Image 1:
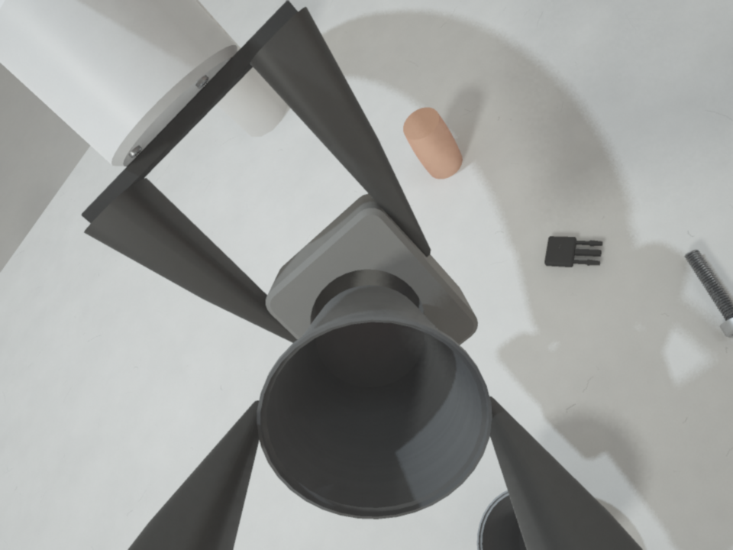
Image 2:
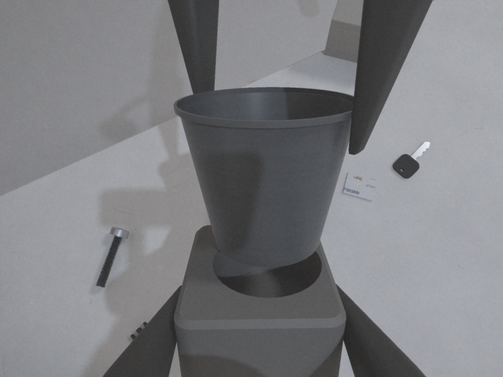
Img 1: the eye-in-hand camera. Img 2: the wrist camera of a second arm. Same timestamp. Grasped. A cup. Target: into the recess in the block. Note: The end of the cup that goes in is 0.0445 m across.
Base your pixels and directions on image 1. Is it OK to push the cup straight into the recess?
Yes. It's lined up and straight, so push it straight in.
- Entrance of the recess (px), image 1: (367, 324)
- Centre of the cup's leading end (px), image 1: (370, 338)
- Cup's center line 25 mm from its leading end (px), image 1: (371, 369)
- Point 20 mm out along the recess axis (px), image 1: (368, 345)
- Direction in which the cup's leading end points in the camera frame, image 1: [-0.02, -0.31, 0.95]
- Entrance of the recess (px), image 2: (266, 260)
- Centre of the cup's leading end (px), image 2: (267, 235)
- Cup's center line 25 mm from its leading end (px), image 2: (267, 182)
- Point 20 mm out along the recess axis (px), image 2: (267, 221)
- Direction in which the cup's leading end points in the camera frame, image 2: [0.02, 0.91, 0.41]
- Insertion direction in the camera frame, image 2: [0.01, 0.92, 0.40]
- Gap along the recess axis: 12.2 mm
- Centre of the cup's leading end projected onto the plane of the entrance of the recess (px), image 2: (266, 259)
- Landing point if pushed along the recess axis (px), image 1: (369, 325)

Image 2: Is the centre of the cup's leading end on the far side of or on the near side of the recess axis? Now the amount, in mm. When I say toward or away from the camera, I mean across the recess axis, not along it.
1.0 mm to the far side

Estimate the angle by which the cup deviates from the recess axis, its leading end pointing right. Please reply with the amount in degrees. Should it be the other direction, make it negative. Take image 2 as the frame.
0

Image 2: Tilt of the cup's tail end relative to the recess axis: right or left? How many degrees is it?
0°
